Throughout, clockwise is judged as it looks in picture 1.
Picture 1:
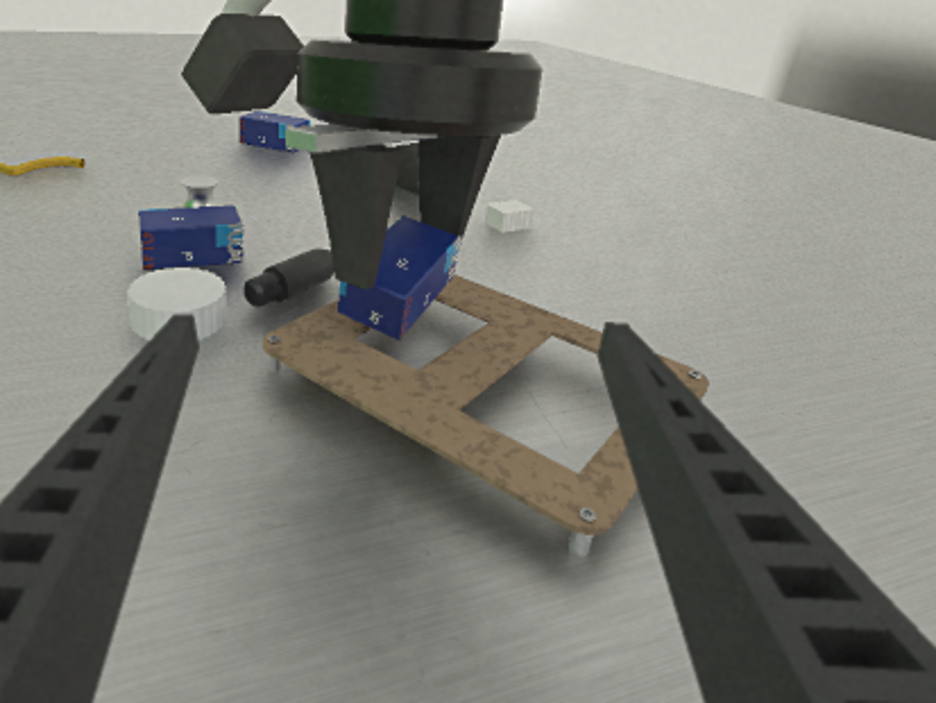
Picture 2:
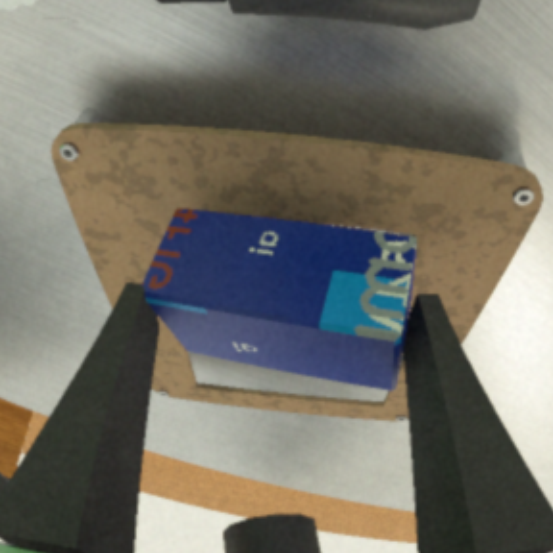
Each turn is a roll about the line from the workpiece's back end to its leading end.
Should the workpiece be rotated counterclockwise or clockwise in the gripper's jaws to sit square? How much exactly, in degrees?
clockwise, 11°
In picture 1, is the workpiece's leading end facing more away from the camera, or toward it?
away
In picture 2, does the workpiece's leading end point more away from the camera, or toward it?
away
